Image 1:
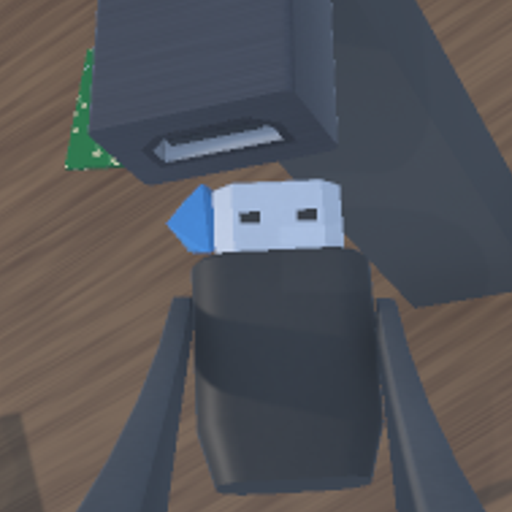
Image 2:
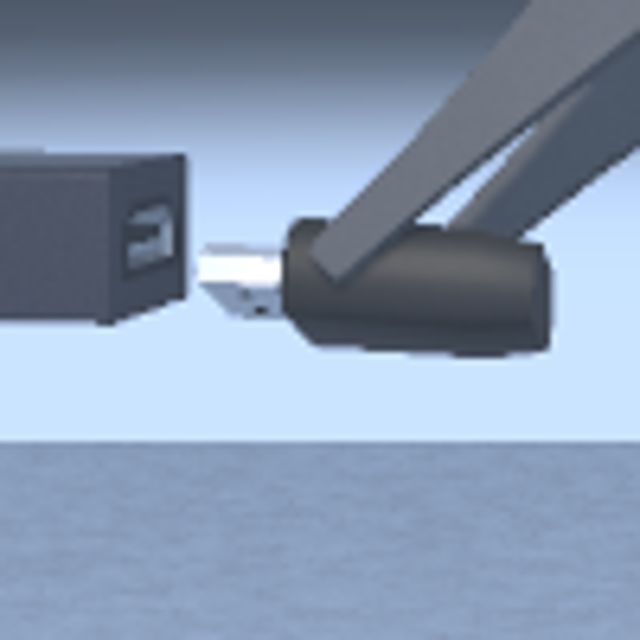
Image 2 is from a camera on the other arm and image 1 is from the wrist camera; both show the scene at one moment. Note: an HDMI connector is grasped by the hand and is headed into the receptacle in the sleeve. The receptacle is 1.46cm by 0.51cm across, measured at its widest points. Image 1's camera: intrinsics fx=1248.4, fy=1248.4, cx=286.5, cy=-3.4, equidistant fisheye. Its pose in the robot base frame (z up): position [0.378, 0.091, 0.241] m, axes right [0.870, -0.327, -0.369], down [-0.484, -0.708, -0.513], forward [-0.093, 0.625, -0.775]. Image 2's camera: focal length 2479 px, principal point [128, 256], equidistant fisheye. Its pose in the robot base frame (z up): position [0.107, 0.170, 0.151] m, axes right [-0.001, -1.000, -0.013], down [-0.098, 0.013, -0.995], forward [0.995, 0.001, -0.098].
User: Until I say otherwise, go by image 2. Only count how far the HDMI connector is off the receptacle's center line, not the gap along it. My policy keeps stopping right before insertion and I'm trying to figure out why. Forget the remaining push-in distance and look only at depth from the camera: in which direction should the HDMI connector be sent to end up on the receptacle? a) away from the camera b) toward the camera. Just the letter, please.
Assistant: b

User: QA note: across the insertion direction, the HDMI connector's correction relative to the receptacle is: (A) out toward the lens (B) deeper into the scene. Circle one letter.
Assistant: A

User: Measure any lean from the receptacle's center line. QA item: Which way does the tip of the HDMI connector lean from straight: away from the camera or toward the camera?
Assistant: The tip leans 2° toward the camera.

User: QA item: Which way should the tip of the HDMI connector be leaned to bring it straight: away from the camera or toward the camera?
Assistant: The tip should be leaned 2° away from the camera.

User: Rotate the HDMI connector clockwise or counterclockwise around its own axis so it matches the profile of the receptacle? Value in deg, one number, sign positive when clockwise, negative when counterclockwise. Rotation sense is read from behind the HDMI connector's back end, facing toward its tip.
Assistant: -22

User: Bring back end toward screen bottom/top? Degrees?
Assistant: Toward screen top, 2°

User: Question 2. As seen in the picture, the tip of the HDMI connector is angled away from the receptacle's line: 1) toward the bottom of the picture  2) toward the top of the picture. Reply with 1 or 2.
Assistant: 2
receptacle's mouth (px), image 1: [213, 141]
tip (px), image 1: [276, 188]
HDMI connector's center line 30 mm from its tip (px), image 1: [291, 454]
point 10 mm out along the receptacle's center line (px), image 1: [213, 223]
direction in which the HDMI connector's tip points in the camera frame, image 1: [-0.06, -0.84, 0.53]
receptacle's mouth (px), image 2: [150, 235]
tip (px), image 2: [214, 277]
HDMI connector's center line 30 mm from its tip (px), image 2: [510, 296]
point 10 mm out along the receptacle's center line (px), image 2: [247, 237]
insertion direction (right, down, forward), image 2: [-0.94, -0.02, 0.33]
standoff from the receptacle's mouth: 4.9 mm
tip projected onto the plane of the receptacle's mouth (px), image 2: [168, 276]
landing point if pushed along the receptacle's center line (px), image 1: [275, 149]
